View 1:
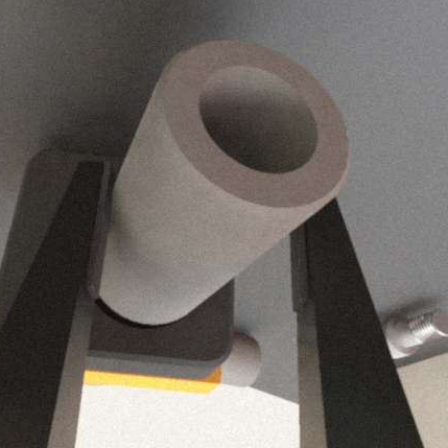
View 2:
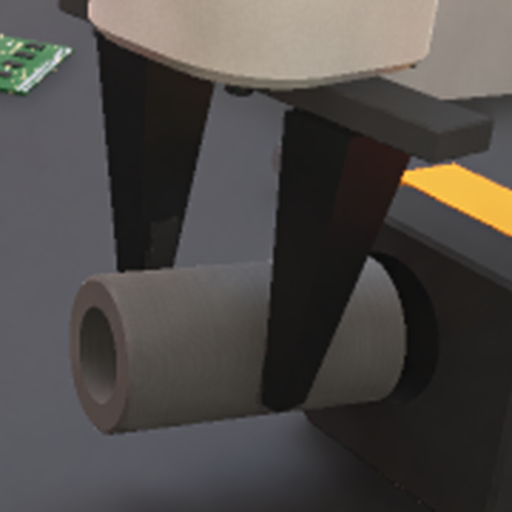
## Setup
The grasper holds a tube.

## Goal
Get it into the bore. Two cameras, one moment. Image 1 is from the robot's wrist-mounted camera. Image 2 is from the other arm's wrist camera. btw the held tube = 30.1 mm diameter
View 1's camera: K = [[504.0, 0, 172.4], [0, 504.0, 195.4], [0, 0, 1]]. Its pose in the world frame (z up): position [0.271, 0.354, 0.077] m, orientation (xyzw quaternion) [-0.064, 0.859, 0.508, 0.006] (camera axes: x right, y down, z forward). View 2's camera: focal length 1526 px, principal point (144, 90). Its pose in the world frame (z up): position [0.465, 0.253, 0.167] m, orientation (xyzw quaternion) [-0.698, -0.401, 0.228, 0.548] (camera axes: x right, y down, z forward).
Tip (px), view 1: (150, 261)
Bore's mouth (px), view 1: (147, 265)
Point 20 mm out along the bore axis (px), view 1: (152, 232)
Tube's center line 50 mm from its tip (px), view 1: (233, 152)
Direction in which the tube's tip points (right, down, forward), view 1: [-0.29, 0.45, 0.84]
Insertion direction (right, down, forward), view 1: [-0.10, 0.48, 0.87]
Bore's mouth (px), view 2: (383, 327)
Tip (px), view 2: (363, 326)
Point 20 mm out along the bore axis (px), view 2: (311, 344)
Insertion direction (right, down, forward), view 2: [0.81, -0.08, 0.58]
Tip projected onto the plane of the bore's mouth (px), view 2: (381, 322)
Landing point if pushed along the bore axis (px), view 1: (149, 268)

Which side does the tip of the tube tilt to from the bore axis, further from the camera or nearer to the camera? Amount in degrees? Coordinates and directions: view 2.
Nearer, 9 deg

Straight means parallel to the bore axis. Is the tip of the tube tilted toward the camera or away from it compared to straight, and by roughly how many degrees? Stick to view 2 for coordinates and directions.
Toward the camera, 9°

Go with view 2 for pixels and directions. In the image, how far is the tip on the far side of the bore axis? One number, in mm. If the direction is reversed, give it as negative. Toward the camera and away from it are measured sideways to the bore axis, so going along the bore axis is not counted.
0

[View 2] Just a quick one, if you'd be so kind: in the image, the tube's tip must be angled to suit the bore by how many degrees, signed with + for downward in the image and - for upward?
-6°

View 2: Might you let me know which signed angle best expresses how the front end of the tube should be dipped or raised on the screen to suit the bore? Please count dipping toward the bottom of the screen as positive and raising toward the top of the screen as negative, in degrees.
-6°
